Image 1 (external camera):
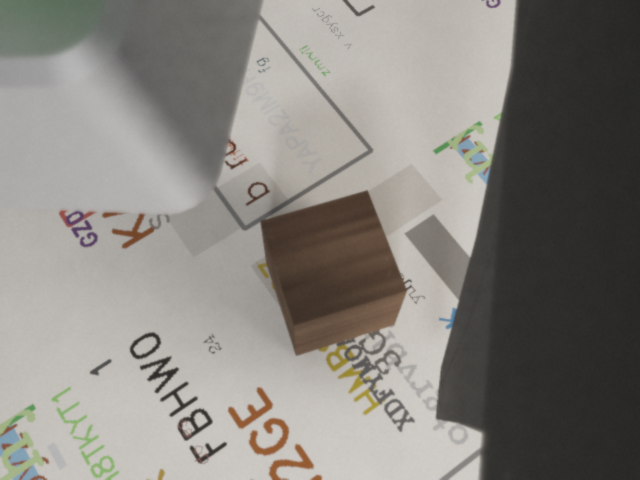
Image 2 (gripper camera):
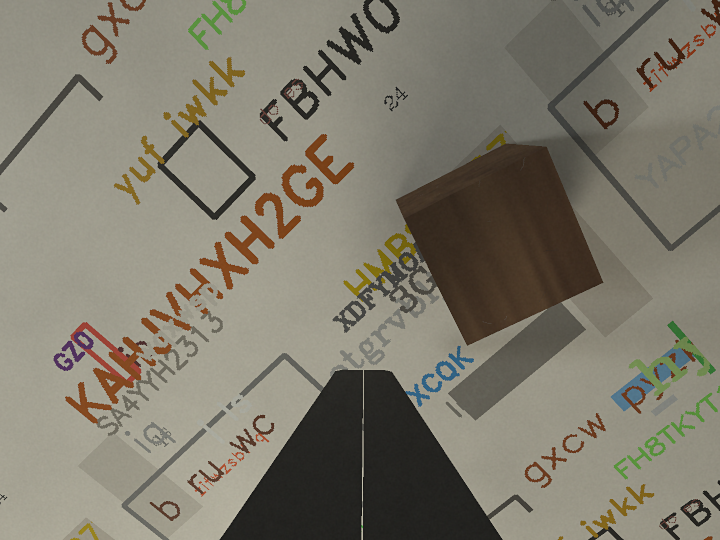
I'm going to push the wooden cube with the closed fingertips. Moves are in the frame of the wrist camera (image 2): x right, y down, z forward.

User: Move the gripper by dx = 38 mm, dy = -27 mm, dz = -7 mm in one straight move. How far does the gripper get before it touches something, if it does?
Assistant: About 19 mm

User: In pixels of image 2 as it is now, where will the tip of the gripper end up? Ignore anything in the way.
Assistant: (534, 261)

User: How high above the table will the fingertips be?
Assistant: 15 mm
